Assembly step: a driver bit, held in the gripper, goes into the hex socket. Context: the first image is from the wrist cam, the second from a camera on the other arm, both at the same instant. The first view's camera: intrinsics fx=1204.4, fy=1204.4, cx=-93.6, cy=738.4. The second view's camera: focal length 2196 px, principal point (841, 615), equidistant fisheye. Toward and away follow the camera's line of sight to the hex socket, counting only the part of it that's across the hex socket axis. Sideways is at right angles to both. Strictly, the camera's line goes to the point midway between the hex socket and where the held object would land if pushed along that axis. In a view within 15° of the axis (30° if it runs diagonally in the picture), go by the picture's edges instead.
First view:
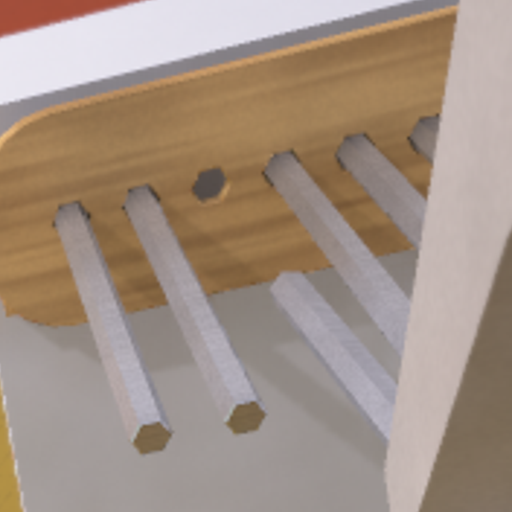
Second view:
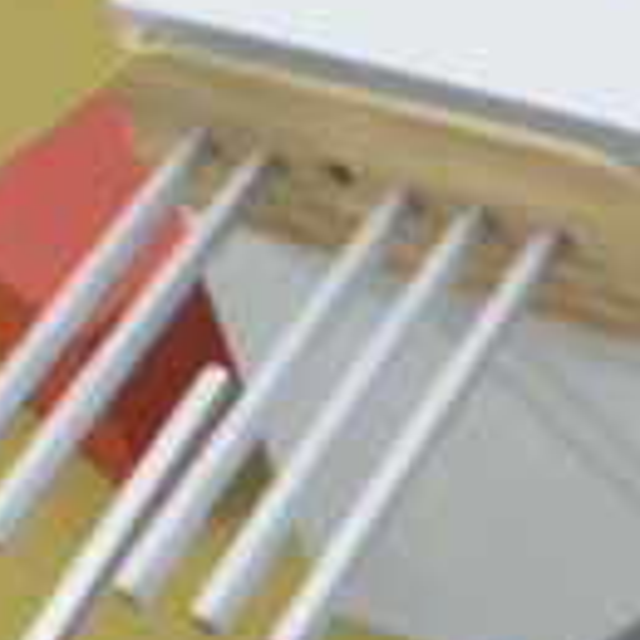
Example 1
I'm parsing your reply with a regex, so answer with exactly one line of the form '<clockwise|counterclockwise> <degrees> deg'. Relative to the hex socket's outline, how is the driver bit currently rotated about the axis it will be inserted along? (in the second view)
clockwise 12 deg
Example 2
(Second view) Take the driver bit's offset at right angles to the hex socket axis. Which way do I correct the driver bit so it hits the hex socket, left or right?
left
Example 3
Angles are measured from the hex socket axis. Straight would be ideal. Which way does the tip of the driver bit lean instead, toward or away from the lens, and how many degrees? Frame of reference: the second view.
Away from the lens, 3°
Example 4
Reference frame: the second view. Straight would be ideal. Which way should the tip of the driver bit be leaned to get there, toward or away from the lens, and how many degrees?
Toward the lens, 3°
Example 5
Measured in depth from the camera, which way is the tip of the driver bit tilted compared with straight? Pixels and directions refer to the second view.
Away from the camera
